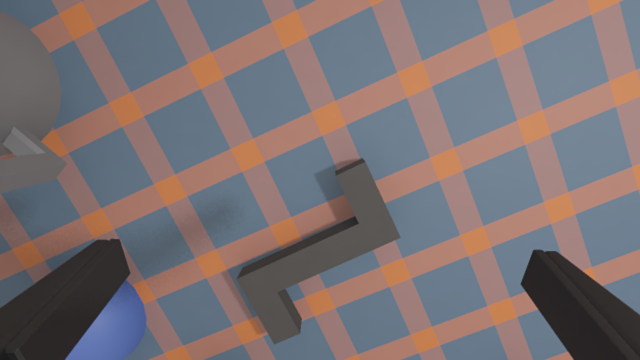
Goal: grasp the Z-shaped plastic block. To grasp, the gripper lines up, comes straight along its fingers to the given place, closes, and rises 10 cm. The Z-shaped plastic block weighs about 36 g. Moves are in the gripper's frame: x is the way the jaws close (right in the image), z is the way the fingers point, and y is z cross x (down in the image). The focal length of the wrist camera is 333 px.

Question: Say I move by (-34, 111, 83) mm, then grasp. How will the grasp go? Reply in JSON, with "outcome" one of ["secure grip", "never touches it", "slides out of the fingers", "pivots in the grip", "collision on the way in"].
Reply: {"outcome": "secure grip"}
